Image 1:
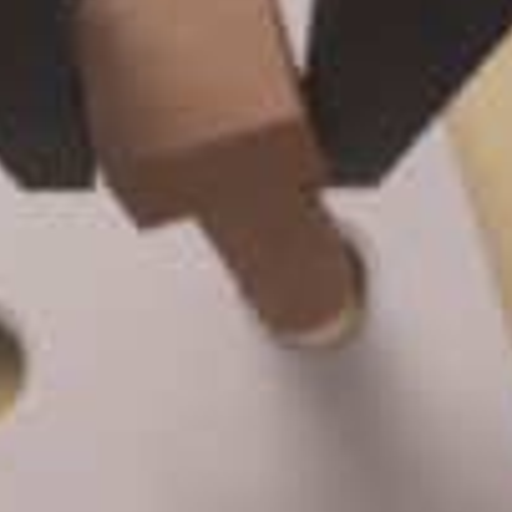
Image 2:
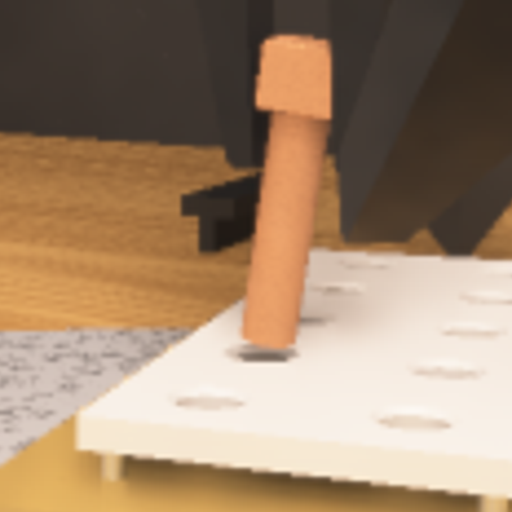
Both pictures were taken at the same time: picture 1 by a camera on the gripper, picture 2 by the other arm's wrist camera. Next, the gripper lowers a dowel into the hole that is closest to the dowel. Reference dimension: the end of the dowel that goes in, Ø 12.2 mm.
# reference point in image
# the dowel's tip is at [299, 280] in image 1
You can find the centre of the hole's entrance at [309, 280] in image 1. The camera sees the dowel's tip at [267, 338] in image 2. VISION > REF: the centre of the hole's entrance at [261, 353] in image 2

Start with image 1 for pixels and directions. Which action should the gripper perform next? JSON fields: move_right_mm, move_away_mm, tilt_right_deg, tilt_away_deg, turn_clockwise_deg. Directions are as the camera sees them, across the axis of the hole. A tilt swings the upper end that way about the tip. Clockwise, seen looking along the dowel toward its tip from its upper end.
{"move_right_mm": 1.1, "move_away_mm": 0.9, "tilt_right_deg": 8, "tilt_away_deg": 0, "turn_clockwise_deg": 0}
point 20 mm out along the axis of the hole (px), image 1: [310, 228]
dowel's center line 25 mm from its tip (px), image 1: [262, 212]
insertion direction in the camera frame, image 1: [0.06, 0.34, 0.94]
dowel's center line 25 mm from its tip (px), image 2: [284, 228]
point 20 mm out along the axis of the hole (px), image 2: [262, 263]
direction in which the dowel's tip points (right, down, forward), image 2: [-0.12, 0.97, 0.22]
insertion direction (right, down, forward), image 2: [0.00, 0.99, 0.14]
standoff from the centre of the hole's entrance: 3.2 mm
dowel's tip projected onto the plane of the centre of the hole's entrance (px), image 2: [267, 353]
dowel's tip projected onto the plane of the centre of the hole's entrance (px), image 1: [298, 287]
